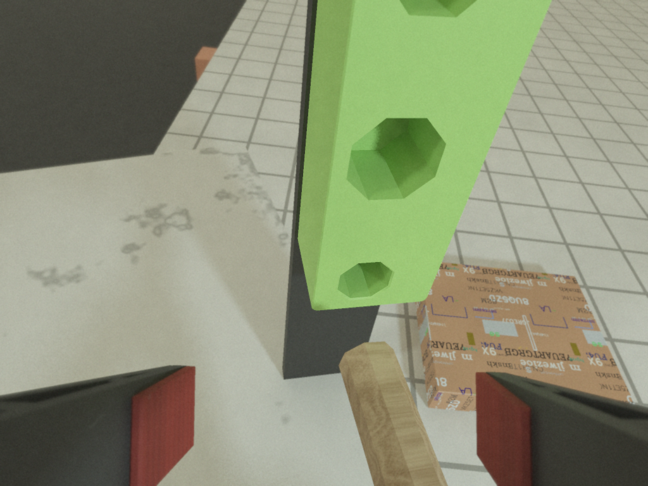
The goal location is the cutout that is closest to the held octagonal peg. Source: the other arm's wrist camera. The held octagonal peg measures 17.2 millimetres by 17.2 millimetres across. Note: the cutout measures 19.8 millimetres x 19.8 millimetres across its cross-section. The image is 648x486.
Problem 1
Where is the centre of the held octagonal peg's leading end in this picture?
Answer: [366, 357]
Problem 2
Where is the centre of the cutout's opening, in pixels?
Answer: [365, 281]
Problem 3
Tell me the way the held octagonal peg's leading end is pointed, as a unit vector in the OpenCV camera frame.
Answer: [-0.23, -0.69, 0.68]
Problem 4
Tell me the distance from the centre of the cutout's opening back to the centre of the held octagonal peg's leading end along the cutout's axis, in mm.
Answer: 29.6 mm
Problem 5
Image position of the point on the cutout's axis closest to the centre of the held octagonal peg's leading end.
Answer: [387, 351]
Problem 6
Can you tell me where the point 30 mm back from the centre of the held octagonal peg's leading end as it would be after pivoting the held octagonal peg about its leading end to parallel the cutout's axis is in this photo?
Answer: [392, 451]
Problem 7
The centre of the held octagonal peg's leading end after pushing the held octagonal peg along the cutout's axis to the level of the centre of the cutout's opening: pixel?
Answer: [346, 287]
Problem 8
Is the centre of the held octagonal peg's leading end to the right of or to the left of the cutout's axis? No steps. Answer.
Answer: Left
